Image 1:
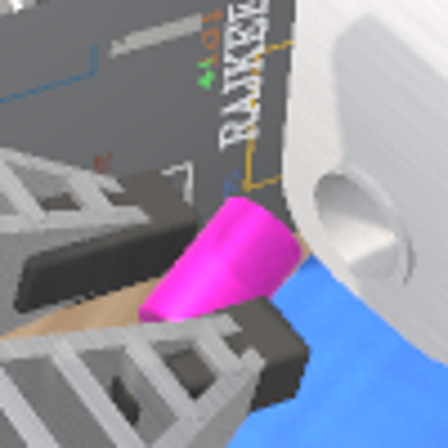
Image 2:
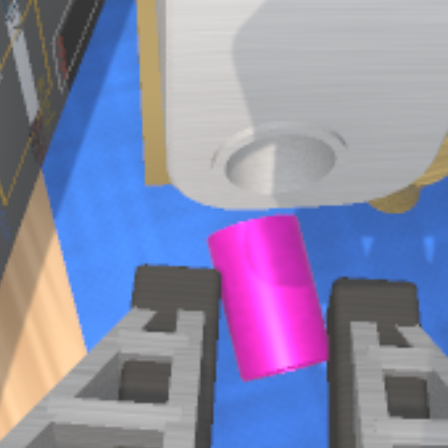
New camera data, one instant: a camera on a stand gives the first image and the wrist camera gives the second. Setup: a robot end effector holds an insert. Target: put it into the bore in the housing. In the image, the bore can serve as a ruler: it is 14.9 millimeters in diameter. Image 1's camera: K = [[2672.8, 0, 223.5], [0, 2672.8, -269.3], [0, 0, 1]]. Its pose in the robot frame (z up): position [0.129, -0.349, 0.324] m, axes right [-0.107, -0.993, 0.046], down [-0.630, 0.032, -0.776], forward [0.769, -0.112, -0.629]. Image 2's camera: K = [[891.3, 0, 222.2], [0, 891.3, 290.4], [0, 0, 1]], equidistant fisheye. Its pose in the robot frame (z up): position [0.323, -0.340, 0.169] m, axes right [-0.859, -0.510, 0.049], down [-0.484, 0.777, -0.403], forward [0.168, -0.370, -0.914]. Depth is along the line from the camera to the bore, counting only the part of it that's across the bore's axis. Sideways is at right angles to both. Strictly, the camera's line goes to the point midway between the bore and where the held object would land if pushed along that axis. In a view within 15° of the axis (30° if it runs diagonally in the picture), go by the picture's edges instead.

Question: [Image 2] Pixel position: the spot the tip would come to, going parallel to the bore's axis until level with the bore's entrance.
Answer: (243, 155)
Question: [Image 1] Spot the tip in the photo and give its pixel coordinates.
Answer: (265, 229)
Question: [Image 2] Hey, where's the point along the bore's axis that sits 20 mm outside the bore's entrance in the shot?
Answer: (299, 303)
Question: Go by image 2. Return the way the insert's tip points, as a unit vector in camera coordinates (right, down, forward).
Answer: [-0.24, -0.96, 0.12]
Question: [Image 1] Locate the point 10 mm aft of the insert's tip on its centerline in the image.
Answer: (215, 290)
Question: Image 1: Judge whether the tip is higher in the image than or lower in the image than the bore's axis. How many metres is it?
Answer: higher, 0.006 m
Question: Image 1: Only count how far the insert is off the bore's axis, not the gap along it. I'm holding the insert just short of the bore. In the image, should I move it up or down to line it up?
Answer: down
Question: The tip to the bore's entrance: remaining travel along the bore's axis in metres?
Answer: 0.011 m
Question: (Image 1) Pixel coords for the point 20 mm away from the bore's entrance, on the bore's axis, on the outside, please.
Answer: (236, 309)
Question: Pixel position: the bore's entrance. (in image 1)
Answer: (355, 226)
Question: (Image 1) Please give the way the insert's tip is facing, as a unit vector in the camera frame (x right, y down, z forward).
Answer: [0.61, -0.66, 0.44]
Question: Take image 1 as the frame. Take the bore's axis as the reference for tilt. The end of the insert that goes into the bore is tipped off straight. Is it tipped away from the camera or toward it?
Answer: toward
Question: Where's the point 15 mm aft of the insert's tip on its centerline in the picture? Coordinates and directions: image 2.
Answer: (281, 346)
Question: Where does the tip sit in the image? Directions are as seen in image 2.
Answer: (252, 228)
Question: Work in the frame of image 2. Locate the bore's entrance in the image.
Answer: (280, 165)
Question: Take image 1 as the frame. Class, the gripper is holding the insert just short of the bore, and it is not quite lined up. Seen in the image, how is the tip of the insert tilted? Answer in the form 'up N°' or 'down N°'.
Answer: up 15.9°
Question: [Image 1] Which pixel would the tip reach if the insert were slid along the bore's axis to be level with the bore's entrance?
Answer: (328, 186)
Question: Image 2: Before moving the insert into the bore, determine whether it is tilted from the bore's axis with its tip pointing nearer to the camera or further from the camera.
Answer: nearer
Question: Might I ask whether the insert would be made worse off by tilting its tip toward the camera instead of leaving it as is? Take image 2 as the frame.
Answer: Yes
